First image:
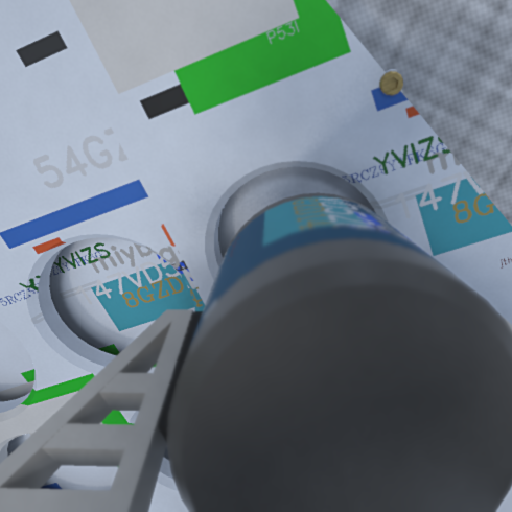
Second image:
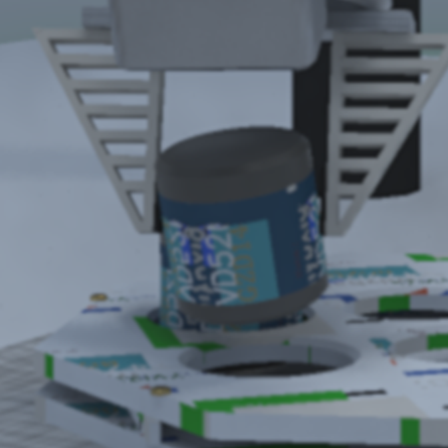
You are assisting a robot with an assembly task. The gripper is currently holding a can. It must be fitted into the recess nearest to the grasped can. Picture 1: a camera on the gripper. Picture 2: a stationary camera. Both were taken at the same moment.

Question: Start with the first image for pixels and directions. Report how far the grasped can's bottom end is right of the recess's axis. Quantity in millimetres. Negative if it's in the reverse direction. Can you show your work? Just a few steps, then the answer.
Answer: Leading end at [313, 282], recess at [297, 252]
Gap along the axis ≈ 16.4 mm
Pushed straight in, it lands at [313, 249]
Its miss has a component of 15.5 px right
Scale that way ≈ 3.68 px/mm
Offset = 15.5 / 3.68 = 4.2 mm
Final answer: 4.2

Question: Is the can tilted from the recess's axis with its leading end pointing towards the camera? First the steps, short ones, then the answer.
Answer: Leading end at [313, 282]
30 mm back along its center line: [337, 364]
If it were straight, that would be at [314, 391]
The difference has a component of 25.1 px towards the camera
At about 5.16 px/mm, that's 25.1 / 5.16 = 4.9 mm
Its back end leans asin(4.9 / 30) = 9° that way, so its leading end points away from the camera
Final answer: No

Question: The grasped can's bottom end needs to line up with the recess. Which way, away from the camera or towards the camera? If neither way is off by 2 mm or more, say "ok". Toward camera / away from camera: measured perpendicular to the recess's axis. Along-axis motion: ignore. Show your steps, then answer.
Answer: The first image: leading end at [313, 282], recess at [297, 252]
The second image: leading end at [254, 299], recess at [270, 356]
Let g be the gap along the axis, d the offset away from the first image's camera, and s the offset to the right in the first image
s ≈ 4.2 mm
In the first image it looks 6.6 mm out along the axis: 0.47 g + 0.88 d - 0.04 s = 6.6
In the second image it looks 15.9 mm out along the axis: 0.97 g + 0.23 d + 0.04 s = 15.9
Solving: g = 16.5 mm, d = -1.1 mm
Final answer: ok

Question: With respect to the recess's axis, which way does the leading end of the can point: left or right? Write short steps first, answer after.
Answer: Leading end at [313, 282]
30 mm back along its center line: [337, 364]
If it were straight, that would be at [314, 391]
The difference has a component of 20.9 px right
At about 6.63 px/mm, that's 20.9 / 6.63 = 3.2 mm
Its back end leans asin(3.2 / 30) = 6° that way, so its leading end points left
Final answer: Left
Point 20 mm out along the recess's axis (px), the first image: [294, 295]
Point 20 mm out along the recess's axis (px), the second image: [269, 286]
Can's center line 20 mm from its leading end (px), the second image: [243, 232]
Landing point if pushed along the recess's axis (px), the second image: [254, 356]
